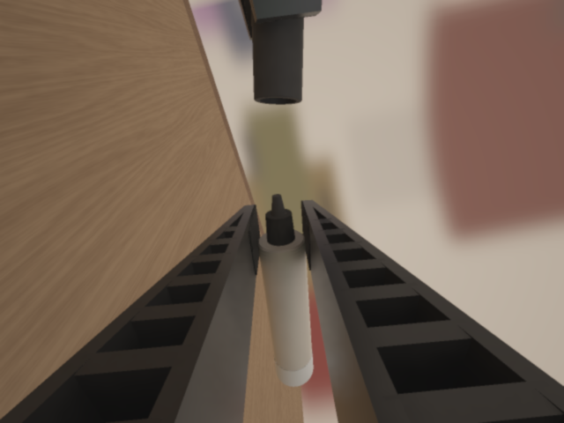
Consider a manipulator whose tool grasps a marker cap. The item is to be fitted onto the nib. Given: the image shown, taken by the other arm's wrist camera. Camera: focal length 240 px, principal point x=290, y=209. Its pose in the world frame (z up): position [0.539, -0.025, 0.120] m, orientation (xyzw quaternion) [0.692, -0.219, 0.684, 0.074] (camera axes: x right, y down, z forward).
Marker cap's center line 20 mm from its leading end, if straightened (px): x=271, y=24
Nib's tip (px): x=276, y=195
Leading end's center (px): x=278, y=101
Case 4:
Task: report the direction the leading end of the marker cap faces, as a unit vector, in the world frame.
[-0.15, -0.97, -0.21]
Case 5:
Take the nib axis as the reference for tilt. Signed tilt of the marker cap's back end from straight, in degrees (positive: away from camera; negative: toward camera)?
+7°
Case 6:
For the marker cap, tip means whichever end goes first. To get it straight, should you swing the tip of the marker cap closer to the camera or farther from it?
farther
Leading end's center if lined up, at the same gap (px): x=266, y=101
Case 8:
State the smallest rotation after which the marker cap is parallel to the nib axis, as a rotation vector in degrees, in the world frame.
[-5, -1, 7]
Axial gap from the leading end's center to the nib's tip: 30 mm
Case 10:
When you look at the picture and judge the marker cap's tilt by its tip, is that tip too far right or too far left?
The tip is too far left.
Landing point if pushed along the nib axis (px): x=285, y=191
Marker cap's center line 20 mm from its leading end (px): x=277, y=27
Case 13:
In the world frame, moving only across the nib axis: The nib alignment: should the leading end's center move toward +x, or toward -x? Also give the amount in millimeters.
-x, 4 mm
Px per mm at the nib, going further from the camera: 0.9
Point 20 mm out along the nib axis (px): x=270, y=135
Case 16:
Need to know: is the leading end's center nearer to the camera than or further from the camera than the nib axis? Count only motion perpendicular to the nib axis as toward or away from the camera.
Further
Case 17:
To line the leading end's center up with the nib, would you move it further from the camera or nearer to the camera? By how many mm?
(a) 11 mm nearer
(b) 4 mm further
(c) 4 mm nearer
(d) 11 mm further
c
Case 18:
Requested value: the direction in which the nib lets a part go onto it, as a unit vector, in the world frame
[-0.03, -0.99, -0.13]
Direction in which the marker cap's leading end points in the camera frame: [-0.01, 0.96, 0.27]
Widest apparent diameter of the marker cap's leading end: 48 px
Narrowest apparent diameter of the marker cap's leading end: 8 px
